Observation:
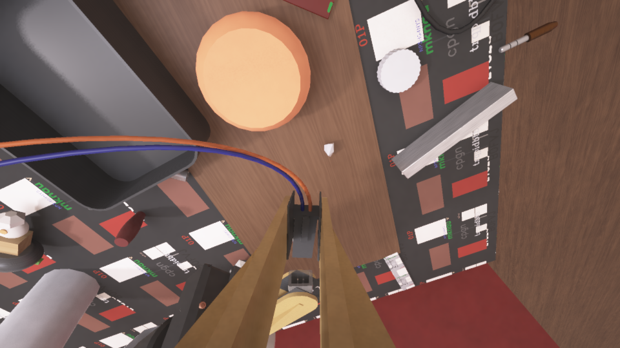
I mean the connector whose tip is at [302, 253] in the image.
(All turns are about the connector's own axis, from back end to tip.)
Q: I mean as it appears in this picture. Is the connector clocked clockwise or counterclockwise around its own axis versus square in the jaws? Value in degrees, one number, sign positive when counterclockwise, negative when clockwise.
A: 3
